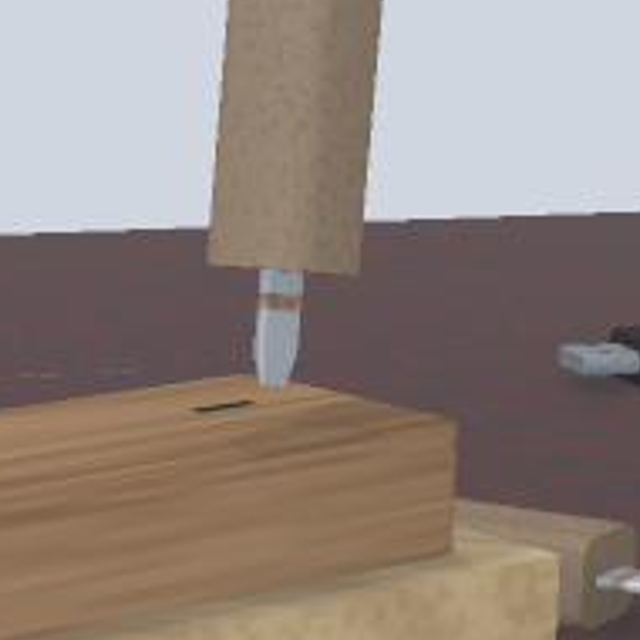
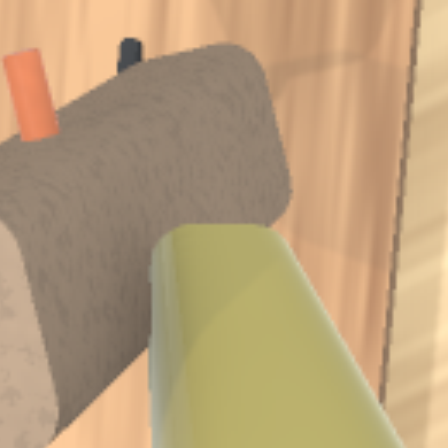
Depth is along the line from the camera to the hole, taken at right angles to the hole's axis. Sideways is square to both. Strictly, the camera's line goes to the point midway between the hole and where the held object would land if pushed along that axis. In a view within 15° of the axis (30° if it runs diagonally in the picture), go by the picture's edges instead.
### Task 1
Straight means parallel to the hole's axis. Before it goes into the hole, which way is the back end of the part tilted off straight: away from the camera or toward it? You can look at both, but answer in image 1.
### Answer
The back end is tilted 9° away from the camera.

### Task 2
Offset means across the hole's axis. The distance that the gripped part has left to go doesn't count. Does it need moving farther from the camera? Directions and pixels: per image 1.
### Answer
Yes.

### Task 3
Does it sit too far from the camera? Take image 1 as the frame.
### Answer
No.

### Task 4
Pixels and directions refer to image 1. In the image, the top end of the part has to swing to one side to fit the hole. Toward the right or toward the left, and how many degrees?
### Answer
Toward the left, 4°

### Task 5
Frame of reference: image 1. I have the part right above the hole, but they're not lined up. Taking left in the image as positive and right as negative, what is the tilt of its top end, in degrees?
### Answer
-4°

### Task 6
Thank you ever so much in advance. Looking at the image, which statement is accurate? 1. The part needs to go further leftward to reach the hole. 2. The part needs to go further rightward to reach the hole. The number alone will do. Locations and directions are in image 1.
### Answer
1

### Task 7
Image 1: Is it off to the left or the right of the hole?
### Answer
right

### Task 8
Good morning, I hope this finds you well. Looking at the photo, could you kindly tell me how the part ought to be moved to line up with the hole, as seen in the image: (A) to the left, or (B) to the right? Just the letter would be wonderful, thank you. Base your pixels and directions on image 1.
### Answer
A
